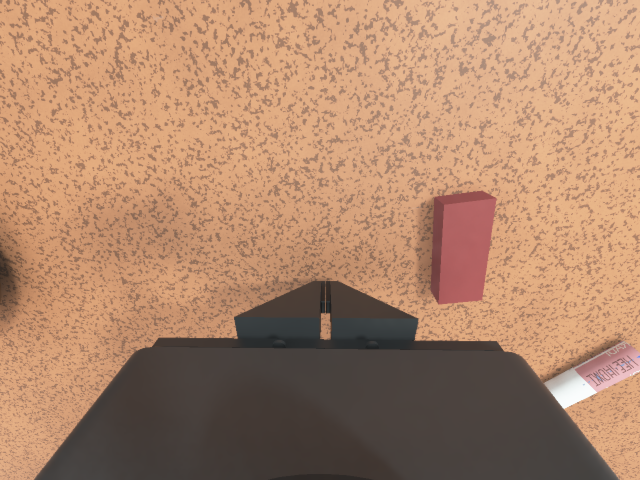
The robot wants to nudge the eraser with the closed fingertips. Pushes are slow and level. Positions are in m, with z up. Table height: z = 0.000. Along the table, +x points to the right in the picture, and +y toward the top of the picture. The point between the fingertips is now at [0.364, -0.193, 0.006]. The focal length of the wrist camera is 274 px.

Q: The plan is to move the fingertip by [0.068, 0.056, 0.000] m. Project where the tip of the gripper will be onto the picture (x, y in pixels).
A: [475, 187]

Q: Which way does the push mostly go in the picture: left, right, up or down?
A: right

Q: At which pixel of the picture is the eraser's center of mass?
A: [459, 250]

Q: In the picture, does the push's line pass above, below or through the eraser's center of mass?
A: Above it

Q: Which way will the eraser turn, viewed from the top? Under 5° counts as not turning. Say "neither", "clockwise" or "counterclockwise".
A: clockwise
